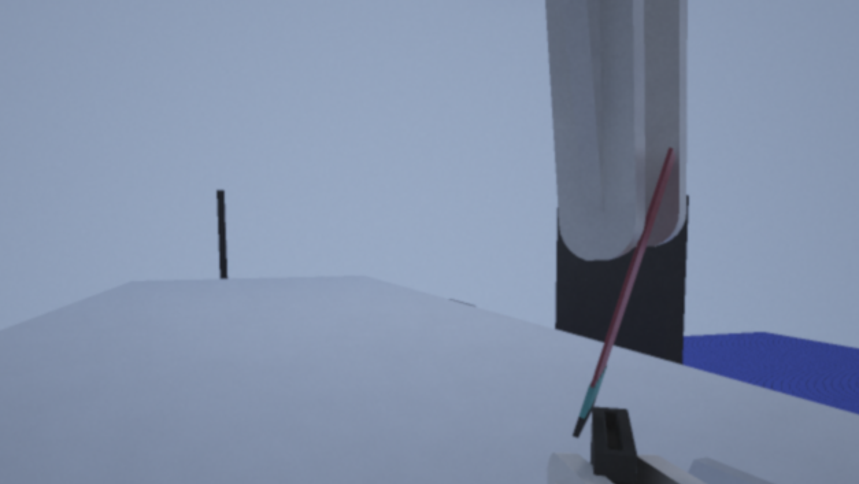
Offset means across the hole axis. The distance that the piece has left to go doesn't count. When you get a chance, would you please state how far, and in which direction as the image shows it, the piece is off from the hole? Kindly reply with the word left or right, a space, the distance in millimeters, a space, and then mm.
left 5.5 mm
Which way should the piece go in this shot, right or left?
It should go right.
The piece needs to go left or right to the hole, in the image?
Right
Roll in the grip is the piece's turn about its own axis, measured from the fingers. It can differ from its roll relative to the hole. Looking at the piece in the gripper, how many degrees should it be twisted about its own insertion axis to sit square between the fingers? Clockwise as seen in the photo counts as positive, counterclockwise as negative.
13°
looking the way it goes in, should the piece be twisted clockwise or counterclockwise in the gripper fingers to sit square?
clockwise
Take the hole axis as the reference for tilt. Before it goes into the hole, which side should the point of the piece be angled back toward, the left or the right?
It should be angled back toward the right.
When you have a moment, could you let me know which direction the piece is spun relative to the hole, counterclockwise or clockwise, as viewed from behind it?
Clockwise
